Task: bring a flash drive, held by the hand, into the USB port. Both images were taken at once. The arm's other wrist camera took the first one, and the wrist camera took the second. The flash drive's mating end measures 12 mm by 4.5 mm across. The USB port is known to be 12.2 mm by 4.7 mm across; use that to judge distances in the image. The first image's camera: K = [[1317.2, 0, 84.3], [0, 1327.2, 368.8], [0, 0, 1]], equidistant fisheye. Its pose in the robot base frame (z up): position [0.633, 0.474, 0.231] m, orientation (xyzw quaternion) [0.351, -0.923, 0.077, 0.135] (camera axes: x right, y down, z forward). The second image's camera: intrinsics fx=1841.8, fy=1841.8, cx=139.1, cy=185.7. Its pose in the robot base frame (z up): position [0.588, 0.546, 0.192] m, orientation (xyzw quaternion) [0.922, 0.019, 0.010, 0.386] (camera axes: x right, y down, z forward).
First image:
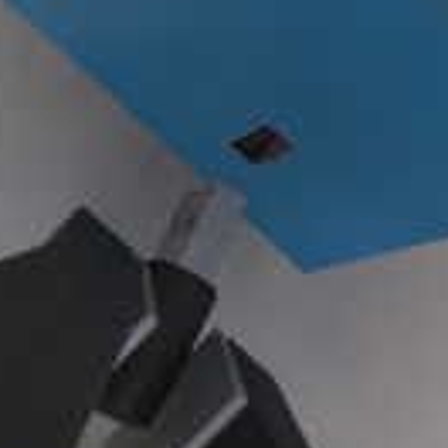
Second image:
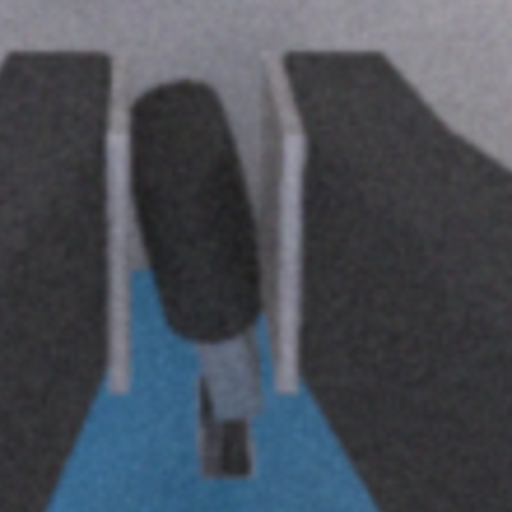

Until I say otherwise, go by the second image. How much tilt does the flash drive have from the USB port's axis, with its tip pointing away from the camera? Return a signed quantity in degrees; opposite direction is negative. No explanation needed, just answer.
-3
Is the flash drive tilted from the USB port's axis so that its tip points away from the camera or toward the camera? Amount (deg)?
3° toward
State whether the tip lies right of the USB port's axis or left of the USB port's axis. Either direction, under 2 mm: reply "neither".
neither
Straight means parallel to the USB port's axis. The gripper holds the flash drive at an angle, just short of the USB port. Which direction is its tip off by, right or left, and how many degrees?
Right, 13 degrees
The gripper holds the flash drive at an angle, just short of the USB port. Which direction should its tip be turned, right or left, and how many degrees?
Left, 13 degrees
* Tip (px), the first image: (217, 193)
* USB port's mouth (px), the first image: (261, 146)
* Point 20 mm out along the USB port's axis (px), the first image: (172, 262)
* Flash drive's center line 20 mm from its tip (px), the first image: (147, 335)
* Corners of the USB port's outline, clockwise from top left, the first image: (229, 143), (268, 123), (295, 149), (254, 167)
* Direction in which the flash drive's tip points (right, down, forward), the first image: [0.45, -0.89, 0.11]
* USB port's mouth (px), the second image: (224, 426)
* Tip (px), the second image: (237, 372)
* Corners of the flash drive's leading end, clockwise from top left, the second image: (213, 331), (258, 324), (263, 416), (216, 423)
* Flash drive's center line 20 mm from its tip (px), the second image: (198, 222)
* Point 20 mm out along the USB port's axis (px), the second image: (232, 294)
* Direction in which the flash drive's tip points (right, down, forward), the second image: [0.21, 0.74, 0.64]
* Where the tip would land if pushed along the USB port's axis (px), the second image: (234, 431)
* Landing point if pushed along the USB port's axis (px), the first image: (258, 140)
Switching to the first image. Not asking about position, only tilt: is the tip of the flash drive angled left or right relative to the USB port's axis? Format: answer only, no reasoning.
Left
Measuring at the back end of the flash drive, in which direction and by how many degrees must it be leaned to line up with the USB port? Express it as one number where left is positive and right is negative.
+11°
